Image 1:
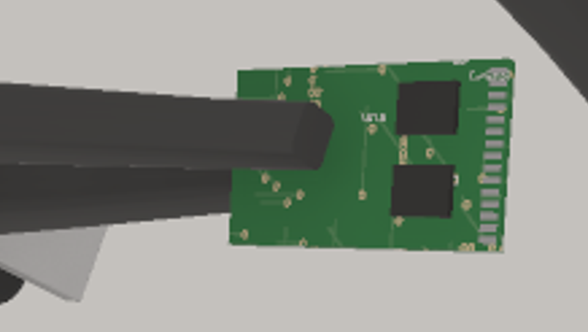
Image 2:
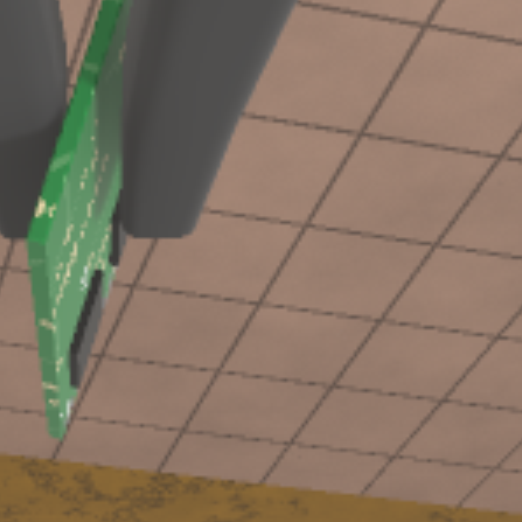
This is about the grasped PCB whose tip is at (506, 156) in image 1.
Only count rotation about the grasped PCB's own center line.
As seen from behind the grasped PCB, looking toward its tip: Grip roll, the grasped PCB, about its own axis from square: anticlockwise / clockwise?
clockwise

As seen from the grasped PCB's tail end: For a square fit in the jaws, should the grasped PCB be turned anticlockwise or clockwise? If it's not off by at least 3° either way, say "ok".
anticlockwise
